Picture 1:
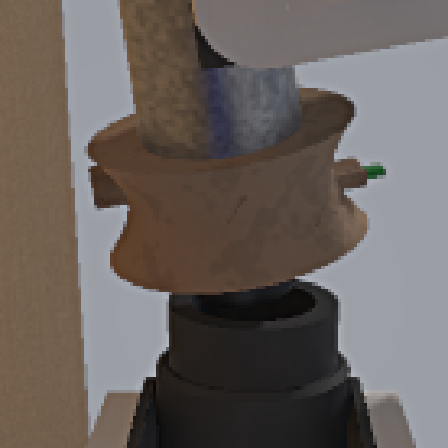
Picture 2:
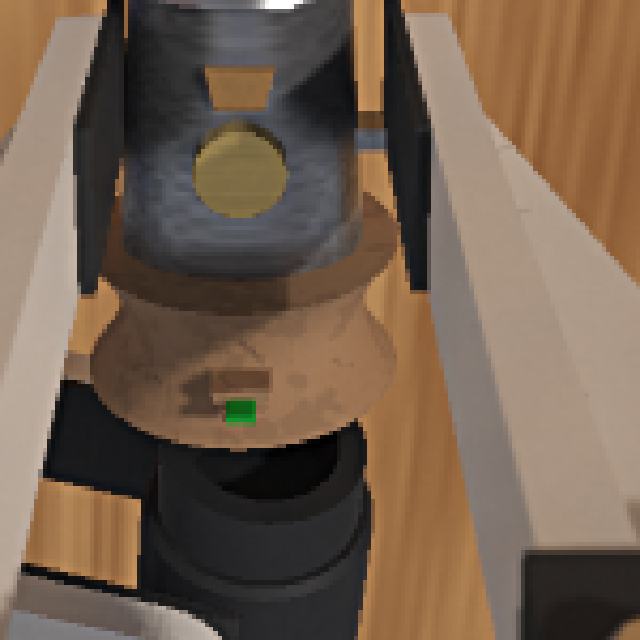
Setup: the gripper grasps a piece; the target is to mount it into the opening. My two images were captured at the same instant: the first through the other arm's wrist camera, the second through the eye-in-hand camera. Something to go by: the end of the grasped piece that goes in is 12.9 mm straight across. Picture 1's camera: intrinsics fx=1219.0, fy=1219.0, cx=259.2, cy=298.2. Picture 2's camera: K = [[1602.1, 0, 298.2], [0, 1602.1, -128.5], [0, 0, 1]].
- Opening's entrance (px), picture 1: [253, 300]
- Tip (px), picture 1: [246, 287]
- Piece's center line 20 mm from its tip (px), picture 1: [218, 115]
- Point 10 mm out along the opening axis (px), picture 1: [254, 215]
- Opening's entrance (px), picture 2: [264, 442]
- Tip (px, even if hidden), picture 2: [243, 412]
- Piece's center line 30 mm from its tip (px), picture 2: [241, 119]
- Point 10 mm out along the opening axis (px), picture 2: [272, 359]
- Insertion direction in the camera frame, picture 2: [-0.09, 0.90, 0.42]
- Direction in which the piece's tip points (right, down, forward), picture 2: [0.00, 0.97, 0.26]
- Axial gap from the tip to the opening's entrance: 2 mm
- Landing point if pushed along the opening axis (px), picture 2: [241, 431]
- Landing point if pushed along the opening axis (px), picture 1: [246, 307]
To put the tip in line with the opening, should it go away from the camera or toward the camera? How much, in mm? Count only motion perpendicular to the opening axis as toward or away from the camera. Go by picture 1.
Away, 2 mm
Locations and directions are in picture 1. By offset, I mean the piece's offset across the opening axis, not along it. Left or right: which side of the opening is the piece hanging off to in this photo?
left
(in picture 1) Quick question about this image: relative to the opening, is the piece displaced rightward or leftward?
It's displaced leftward.
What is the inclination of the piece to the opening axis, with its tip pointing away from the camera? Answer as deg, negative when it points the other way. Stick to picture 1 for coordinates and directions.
+6
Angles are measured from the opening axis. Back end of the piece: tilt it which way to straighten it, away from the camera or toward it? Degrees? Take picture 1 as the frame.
Away from the camera, 6°
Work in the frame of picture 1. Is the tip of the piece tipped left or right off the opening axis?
Right
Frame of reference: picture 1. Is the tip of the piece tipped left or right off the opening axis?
Right
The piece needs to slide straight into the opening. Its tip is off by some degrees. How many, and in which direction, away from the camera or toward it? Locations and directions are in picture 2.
9 degrees, toward the camera.
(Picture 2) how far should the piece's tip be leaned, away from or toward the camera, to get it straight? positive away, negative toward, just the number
+9°
